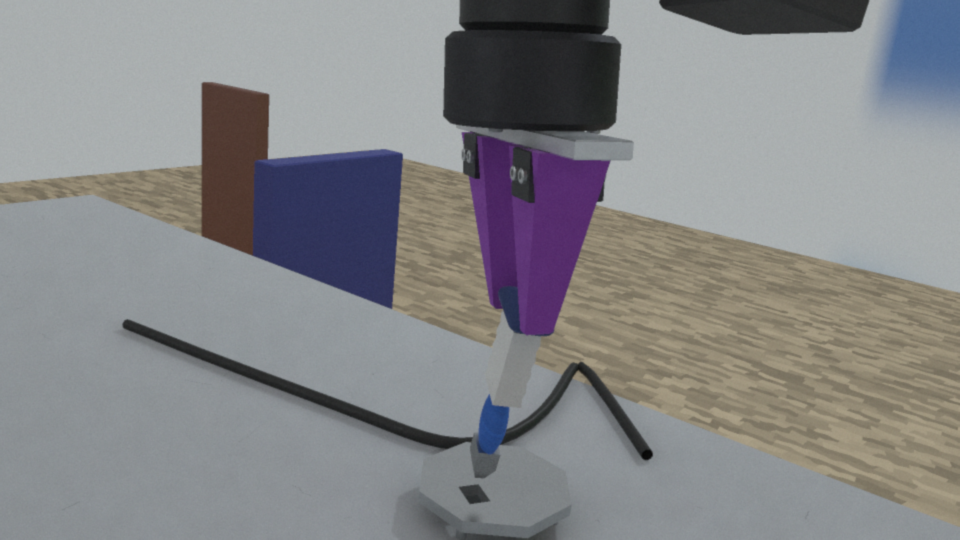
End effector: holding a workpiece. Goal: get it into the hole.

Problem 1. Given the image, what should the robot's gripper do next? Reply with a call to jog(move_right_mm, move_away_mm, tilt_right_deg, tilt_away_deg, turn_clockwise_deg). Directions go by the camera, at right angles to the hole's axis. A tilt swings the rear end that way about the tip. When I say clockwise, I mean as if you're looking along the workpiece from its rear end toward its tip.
jog(-0.9, 1.7, -8, 7, -13)
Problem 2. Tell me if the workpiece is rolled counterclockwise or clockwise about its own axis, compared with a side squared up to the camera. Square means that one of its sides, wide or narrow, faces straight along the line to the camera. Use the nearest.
counterclockwise
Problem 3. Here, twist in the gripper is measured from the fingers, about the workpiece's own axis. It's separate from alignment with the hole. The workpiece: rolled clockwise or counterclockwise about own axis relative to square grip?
clockwise
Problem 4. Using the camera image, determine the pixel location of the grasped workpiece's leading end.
(478, 473)
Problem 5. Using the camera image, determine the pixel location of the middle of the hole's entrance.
(474, 494)
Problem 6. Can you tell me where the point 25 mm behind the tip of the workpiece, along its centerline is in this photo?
(491, 427)
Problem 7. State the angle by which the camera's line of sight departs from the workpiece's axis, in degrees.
52.5
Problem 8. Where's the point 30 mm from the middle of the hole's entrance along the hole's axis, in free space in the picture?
(480, 432)
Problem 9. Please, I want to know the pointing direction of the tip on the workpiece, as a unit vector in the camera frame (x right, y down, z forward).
[-0.23, 0.88, 0.41]
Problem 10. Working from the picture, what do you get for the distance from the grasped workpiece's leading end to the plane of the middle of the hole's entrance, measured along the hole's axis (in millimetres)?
11
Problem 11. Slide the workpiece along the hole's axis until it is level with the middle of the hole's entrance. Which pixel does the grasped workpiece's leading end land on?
(475, 496)
